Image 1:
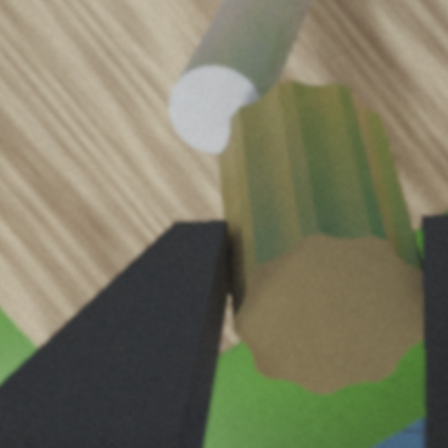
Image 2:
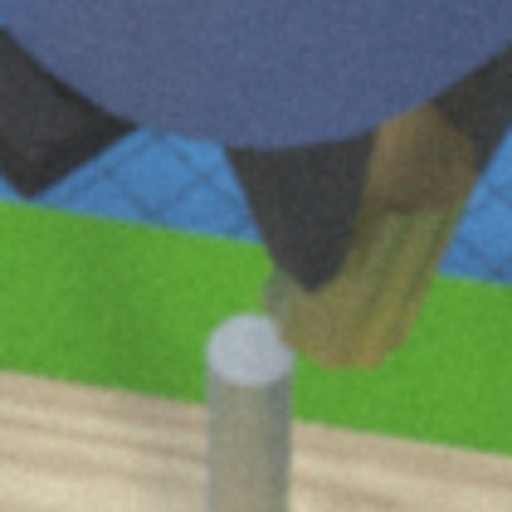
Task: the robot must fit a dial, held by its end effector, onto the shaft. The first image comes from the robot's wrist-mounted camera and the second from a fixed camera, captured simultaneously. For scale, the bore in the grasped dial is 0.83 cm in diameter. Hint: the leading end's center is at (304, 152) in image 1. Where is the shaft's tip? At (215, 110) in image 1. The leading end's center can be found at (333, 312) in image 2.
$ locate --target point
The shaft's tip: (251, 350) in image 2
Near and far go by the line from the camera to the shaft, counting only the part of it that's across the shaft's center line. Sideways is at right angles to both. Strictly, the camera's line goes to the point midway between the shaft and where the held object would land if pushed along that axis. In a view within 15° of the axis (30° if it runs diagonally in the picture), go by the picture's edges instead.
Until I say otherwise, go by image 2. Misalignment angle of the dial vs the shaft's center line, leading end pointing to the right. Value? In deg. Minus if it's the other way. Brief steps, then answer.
Leading end at (333, 312)
20 mm back along its center line: (393, 175)
If it were straight, that would be at (338, 179)
The difference has a component of 55.0 px to the right
At about 11.2 px/mm, that's 55.0 / 11.2 = 4.9 mm
Its tail end leans asin(4.9 / 20) = 14° that way, so its leading end points to the left
Answer: -14
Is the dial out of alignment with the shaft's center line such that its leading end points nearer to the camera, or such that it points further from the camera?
nearer
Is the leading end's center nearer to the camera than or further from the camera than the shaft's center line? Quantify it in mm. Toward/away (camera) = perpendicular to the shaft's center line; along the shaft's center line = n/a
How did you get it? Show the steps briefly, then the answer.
Image 2: leading end at (333, 312), shaft at (251, 350)
Image 1: leading end at (304, 152), shaft at (215, 110)
Let g be the gap along the axis, d the offset away from image 2's camera, and s the offset to the right in image 2
s ≈ 7.5 mm
In image 2 it looks 3.6 mm out along the axis: 0.59 g + 0.81 d - 0.01 s = 3.6
In image 1 it looks -0.1 mm out along the axis: 0.42 g - 0.87 d + 0.26 s = -0.1
Solving: g = 1.8 mm, d = 3.2 mm
Answer: 3.2 mm further
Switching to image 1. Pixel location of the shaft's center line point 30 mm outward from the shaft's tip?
(133, 277)
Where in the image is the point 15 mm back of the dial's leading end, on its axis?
(322, 253)
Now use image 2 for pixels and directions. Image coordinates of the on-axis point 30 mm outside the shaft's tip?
(254, 148)
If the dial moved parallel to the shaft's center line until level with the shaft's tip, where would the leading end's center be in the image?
(333, 324)
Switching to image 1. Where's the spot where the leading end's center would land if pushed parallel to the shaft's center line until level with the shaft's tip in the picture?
(307, 143)
